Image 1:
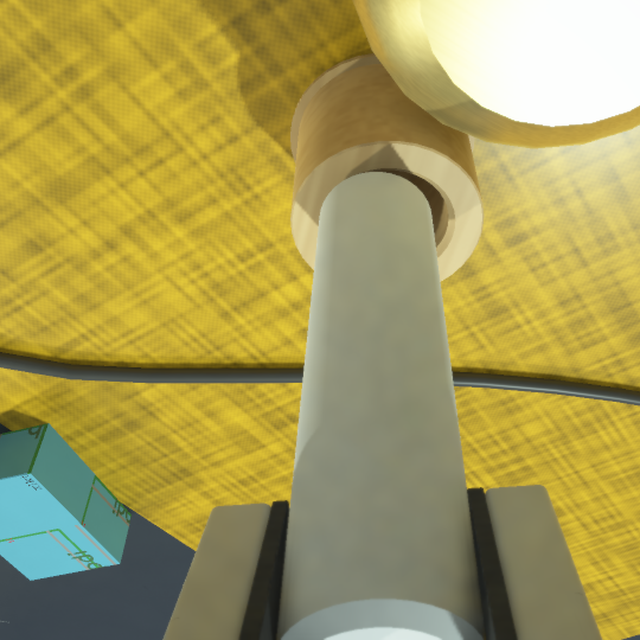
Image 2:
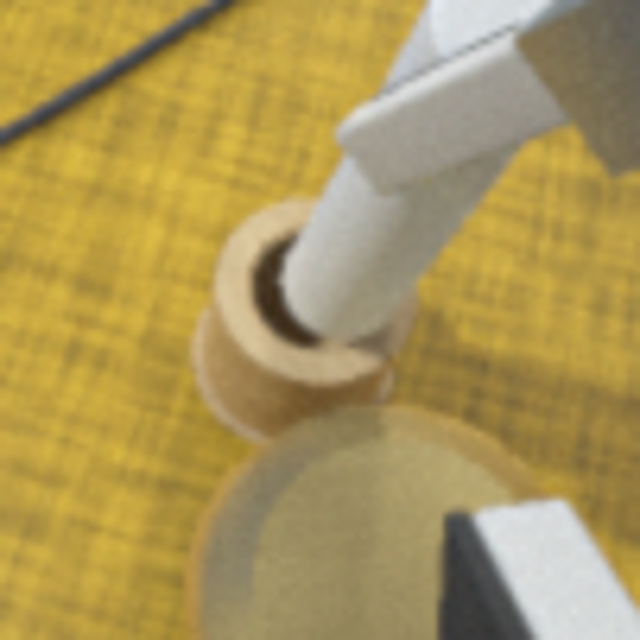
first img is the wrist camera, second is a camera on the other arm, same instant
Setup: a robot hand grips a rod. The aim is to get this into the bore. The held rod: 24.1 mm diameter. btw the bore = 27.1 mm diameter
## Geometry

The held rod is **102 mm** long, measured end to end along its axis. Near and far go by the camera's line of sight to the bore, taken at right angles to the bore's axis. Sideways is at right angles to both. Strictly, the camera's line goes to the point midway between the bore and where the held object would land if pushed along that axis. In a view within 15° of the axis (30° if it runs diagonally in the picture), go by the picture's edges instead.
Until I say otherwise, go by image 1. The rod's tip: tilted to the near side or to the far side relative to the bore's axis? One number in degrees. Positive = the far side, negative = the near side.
7

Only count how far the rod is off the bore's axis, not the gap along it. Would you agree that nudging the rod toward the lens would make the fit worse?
Yes

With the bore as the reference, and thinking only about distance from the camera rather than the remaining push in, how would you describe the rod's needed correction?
Further from the camera

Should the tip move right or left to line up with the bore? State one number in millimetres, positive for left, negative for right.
-2

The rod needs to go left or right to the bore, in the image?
Right

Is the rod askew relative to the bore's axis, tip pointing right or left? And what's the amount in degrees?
Right, 1°

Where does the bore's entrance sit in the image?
(387, 225)

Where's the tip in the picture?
(375, 217)

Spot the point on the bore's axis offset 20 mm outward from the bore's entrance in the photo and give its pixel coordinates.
(390, 286)

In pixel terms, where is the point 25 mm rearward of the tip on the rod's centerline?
(376, 283)

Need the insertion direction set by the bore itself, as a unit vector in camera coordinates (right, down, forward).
[-0.03, -0.66, 0.75]

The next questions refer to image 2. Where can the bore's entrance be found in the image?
(317, 287)

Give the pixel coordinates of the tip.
(338, 287)

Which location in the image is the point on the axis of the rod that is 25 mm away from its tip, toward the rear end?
(371, 239)

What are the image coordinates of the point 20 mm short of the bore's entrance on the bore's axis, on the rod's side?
(332, 241)

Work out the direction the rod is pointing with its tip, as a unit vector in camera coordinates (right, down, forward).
[-0.07, 0.44, 0.90]

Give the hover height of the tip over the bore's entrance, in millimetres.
1 mm

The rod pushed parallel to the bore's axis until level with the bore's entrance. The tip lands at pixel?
(336, 290)

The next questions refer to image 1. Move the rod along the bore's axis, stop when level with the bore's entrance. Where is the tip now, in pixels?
(375, 214)
